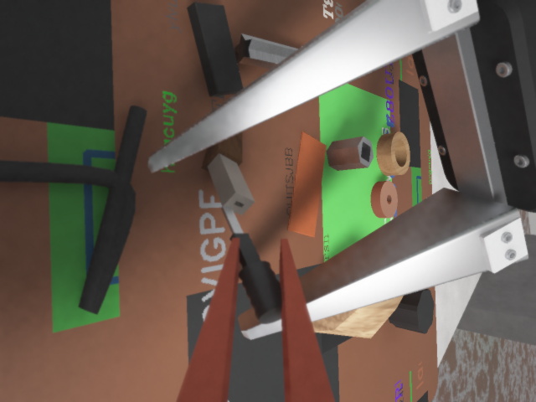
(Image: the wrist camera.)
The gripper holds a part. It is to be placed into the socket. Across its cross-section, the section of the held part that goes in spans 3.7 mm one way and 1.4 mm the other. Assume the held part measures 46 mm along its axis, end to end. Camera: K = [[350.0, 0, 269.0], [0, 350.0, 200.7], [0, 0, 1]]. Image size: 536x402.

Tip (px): [225, 207]
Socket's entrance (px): [239, 204]
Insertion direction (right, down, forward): [-0.34, -0.65, 0.68]
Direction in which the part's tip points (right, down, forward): [-0.39, -0.68, 0.62]
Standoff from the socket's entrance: 2.6 mm
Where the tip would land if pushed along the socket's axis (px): [224, 202]
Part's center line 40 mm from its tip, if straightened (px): [259, 295]
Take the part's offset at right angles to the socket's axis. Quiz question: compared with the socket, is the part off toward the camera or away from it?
Toward it
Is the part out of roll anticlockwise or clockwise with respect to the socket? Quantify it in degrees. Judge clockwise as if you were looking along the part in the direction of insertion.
Unclear from this view: probably between 6.0° clockwise and 29.0° anticlockwise. A closer look or another angle would help.
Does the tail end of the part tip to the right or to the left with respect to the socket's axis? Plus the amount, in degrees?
Right, 2.6°
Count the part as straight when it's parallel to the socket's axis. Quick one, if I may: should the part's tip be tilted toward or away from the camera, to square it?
Away
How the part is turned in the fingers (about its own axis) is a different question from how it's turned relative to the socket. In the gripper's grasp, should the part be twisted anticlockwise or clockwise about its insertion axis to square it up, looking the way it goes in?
Anticlockwise
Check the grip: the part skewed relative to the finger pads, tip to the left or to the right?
Left
